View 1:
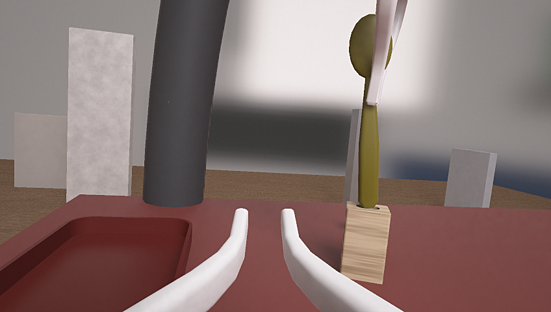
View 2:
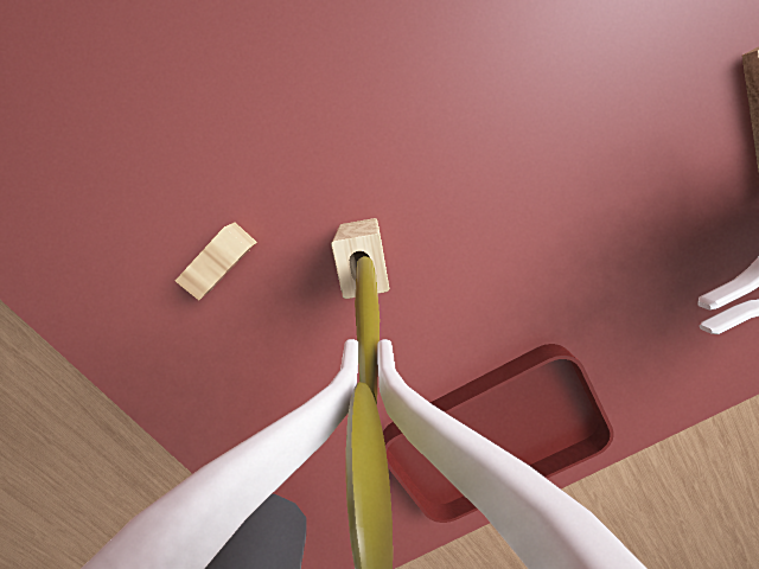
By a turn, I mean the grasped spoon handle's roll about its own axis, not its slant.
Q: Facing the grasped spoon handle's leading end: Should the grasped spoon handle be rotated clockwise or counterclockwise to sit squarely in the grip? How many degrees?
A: 13° counterclockwise
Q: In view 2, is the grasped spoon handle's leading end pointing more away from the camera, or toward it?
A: away
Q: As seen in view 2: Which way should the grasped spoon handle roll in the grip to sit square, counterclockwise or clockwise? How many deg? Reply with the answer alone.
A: 13° clockwise
